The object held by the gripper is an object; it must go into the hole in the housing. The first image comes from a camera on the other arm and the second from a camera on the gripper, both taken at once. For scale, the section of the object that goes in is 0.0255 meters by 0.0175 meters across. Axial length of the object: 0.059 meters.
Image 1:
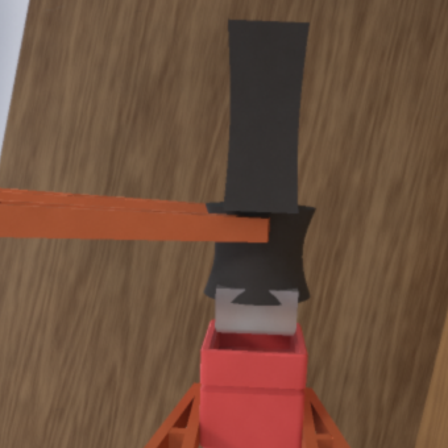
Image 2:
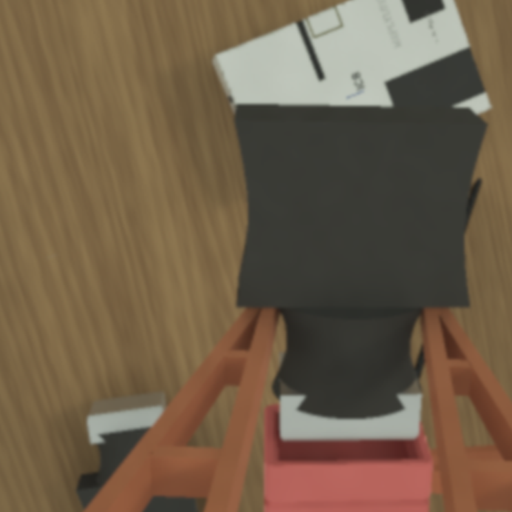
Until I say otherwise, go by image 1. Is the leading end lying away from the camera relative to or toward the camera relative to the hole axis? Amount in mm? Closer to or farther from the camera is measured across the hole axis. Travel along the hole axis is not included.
0.0 mm
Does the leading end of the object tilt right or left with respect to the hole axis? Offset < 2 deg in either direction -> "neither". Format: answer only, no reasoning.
neither
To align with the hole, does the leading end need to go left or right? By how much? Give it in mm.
0.0 mm
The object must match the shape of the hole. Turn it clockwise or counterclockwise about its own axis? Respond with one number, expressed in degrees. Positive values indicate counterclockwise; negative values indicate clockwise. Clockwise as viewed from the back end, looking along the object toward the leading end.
0
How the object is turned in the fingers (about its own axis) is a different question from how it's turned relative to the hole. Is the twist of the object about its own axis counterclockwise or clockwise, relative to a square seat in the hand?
counterclockwise
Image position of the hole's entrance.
(255, 335)
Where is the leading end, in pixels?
(255, 321)
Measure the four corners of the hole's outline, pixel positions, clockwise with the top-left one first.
(219, 320), (291, 324), (296, 351), (212, 348)
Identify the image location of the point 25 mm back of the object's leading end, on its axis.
(260, 211)
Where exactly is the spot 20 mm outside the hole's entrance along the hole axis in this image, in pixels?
(258, 249)
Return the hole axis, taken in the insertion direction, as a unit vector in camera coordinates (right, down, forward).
[-0.04, 0.95, 0.32]
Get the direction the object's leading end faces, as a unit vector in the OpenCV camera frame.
[-0.04, 0.95, 0.32]
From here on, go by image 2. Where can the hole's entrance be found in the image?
(345, 432)
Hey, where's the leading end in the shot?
(345, 417)
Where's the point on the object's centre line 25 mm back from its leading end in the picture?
(350, 298)
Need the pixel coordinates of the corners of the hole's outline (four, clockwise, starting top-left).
(276, 409), (405, 408), (419, 457), (277, 459)
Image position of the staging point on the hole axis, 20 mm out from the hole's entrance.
(348, 339)
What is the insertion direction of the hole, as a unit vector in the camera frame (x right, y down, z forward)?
[-0.03, 0.93, 0.38]
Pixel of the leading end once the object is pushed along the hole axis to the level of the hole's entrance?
(344, 432)
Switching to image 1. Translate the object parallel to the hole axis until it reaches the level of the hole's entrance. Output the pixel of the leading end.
(255, 335)
